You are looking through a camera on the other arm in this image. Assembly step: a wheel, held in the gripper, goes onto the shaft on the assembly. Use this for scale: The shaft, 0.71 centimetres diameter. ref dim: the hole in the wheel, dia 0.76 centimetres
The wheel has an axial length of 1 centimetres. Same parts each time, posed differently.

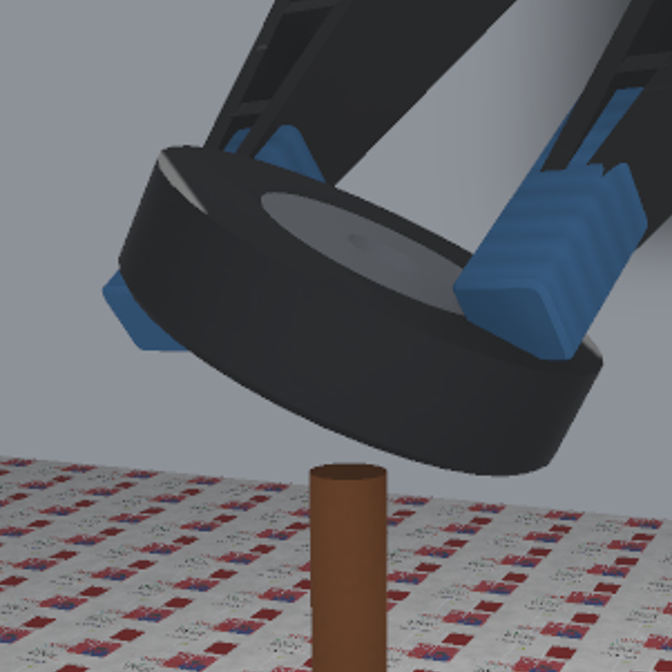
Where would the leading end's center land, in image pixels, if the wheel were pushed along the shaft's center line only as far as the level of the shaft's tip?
(340, 464)
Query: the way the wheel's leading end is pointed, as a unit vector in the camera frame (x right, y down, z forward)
[-0.42, 0.84, 0.35]
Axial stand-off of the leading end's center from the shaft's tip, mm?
10 mm

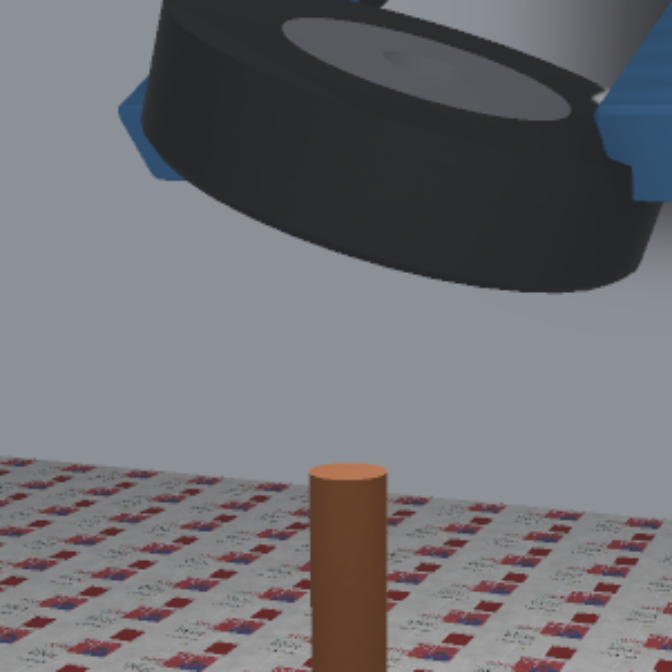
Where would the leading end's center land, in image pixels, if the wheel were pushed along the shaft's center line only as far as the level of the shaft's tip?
(394, 480)
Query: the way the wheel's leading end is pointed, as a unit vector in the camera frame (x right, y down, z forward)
[-0.26, 0.84, 0.47]
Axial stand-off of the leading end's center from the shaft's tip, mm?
25 mm

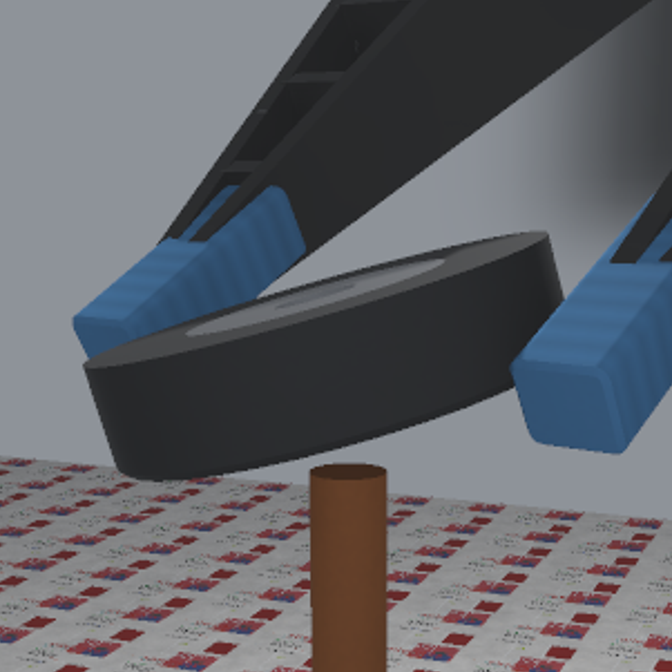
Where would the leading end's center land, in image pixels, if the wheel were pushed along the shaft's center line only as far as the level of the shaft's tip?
(346, 466)
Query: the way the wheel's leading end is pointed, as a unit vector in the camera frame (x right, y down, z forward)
[0.27, 0.94, 0.23]
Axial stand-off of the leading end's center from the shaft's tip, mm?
6 mm
